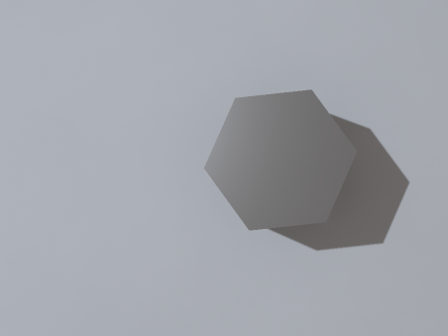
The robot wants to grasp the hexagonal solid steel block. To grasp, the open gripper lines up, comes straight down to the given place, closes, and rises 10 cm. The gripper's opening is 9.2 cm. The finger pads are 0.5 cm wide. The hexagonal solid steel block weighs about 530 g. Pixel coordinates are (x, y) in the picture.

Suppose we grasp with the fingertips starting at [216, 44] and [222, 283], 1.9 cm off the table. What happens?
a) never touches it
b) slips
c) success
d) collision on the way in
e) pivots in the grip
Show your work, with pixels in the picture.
Way in: clear.
The fingers overlap it by 1.7 cm from their tips.
They meet a corner or a slope.
That's too steep for friction to hold.
Answer: b
